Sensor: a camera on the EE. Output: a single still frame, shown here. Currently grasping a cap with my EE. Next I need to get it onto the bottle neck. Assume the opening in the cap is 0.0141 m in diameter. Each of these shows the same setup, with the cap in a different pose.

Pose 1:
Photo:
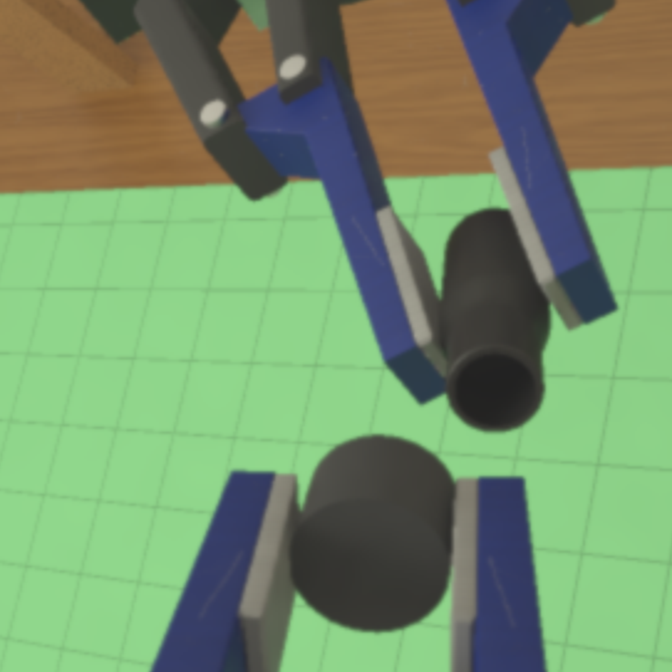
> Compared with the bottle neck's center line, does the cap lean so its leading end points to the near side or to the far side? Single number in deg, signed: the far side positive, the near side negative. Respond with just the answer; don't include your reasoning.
0

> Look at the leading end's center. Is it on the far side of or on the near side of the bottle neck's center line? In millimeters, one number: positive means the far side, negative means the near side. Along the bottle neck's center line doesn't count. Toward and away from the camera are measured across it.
6

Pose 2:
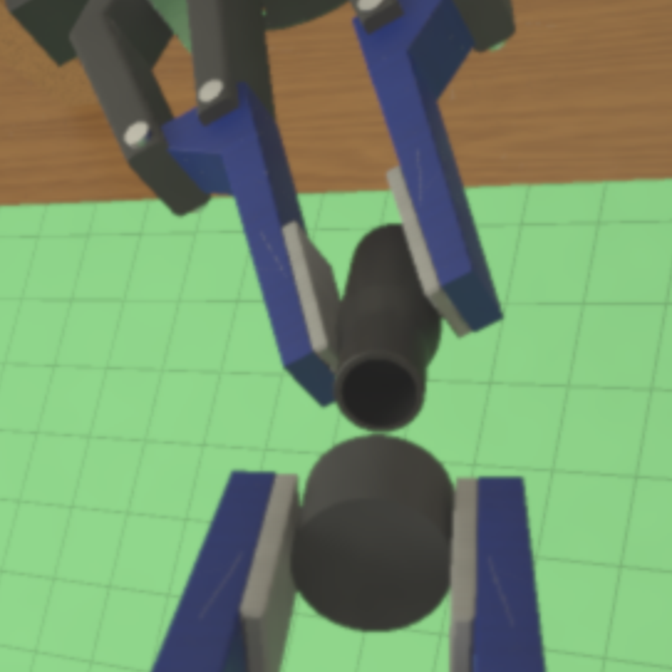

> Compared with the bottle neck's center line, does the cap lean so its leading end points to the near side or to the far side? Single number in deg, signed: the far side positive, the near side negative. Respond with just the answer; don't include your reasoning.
0

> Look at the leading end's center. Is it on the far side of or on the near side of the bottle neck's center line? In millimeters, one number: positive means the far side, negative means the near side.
-1

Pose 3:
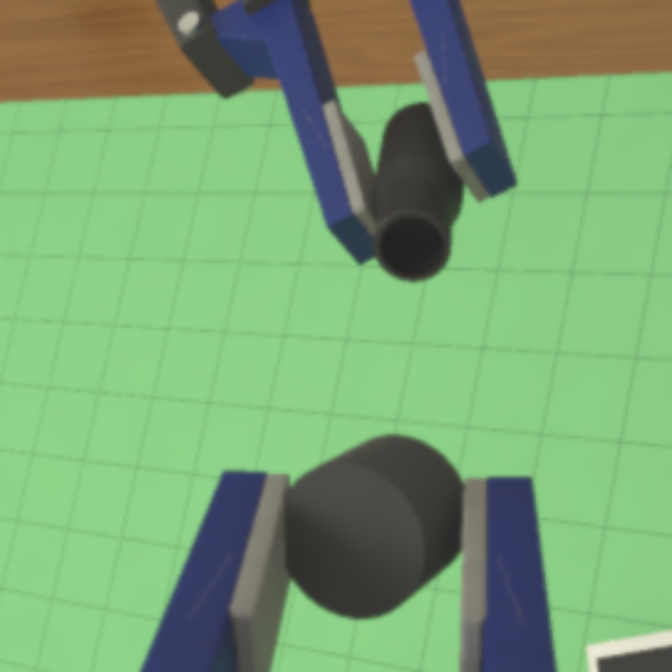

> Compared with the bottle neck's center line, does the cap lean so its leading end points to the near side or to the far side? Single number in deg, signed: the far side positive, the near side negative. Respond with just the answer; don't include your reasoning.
17

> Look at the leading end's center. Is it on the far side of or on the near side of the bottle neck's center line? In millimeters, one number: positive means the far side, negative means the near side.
0

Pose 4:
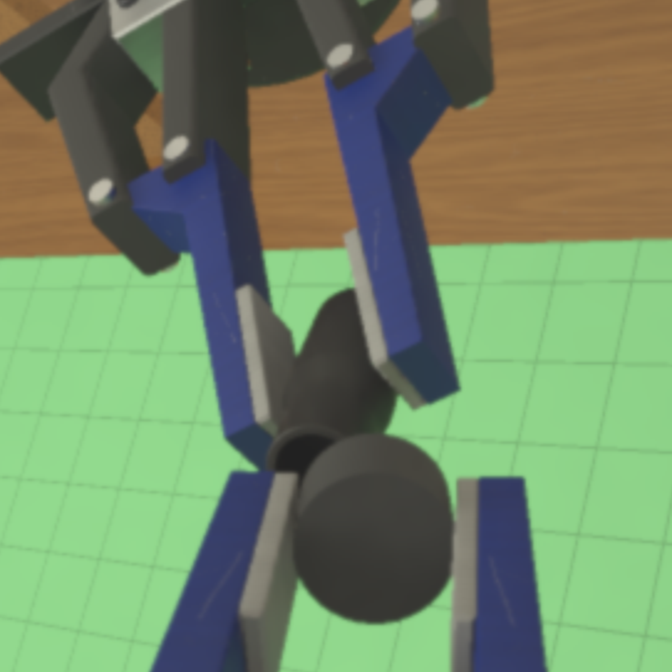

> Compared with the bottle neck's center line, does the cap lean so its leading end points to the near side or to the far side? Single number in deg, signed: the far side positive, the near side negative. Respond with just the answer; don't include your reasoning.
11

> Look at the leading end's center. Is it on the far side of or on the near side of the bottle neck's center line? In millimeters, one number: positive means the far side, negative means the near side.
-5

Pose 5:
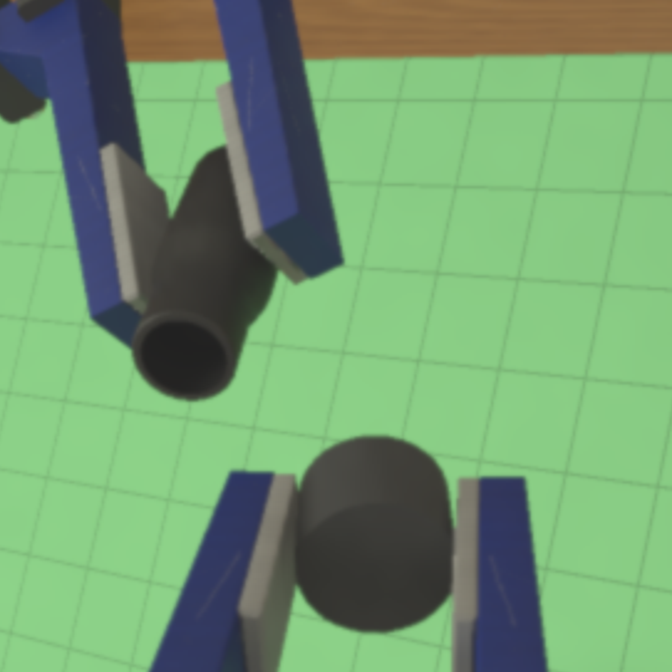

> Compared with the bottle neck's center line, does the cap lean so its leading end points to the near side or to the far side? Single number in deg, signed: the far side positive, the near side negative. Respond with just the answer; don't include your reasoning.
6

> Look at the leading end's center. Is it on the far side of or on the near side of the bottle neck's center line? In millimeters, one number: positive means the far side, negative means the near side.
5
